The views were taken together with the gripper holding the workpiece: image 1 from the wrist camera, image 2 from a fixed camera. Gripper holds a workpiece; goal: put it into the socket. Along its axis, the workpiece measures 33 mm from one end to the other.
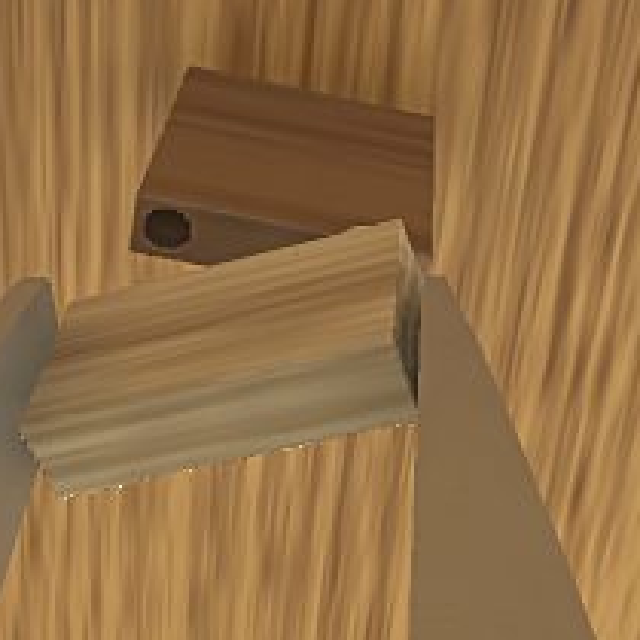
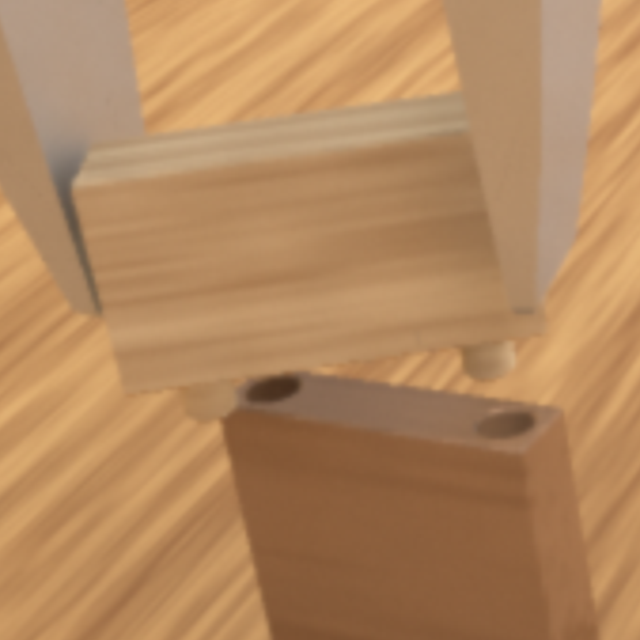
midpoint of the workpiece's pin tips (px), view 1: [253, 268]
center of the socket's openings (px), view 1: [279, 253]
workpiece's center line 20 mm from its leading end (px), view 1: [233, 357]
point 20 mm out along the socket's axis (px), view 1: [262, 339]
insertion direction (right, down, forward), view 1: [0.04, -0.45, 0.89]
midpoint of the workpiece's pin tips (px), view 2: [351, 391]
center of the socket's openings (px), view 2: [385, 405]
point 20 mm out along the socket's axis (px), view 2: [355, 251]
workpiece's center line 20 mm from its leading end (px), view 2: [319, 236]
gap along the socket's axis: 0.24 cm
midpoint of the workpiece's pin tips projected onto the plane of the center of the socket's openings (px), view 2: [355, 409]
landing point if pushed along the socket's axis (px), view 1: [255, 259]
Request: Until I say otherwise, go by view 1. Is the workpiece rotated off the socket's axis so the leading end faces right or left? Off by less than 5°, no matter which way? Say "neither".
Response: neither
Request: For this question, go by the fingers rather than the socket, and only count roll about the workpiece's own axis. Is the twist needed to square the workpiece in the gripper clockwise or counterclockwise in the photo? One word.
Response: clockwise
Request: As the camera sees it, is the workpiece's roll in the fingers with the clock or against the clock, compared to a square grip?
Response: against the clock
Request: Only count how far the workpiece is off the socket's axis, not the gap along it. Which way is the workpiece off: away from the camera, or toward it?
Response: away
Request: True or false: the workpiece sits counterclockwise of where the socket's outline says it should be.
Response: True.
